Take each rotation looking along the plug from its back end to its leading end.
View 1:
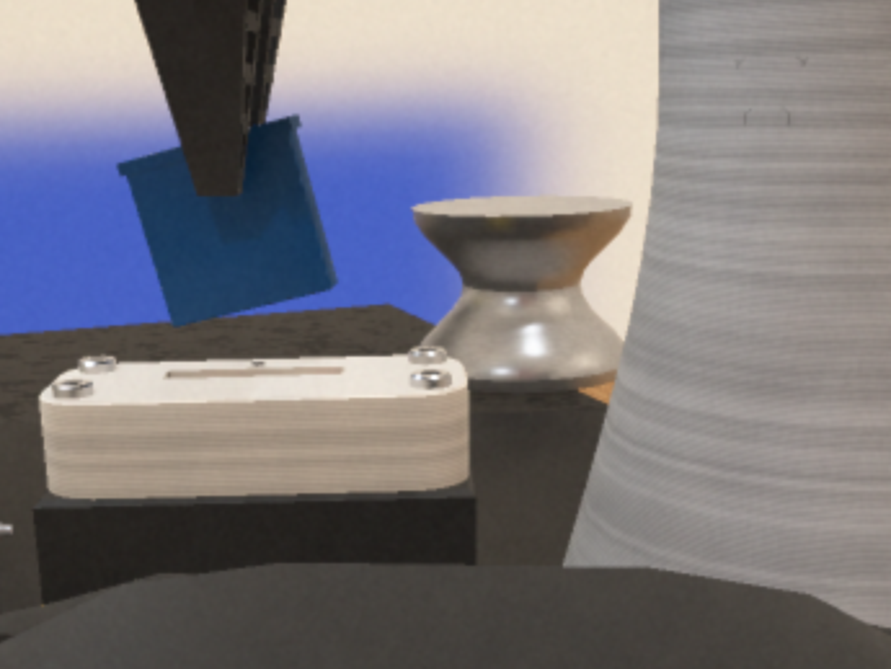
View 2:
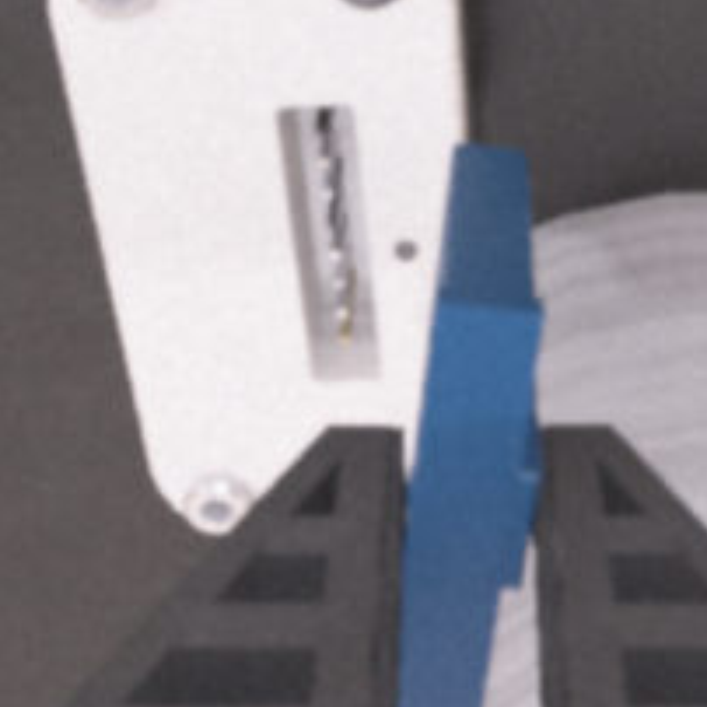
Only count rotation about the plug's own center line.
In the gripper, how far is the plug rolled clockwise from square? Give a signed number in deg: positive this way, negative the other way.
7

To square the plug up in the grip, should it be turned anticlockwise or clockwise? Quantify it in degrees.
7 degrees anticlockwise
